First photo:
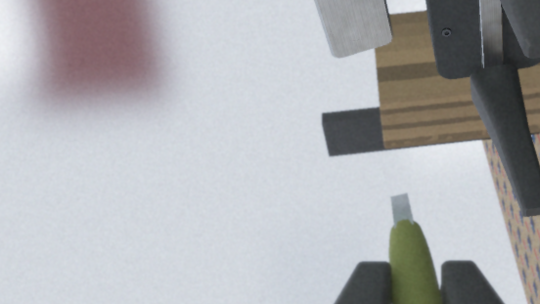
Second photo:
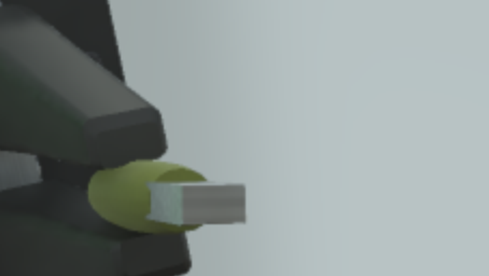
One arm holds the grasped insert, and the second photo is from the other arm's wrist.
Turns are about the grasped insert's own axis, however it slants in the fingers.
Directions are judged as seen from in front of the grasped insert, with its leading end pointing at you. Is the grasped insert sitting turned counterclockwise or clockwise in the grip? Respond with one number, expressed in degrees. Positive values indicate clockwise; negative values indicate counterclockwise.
11
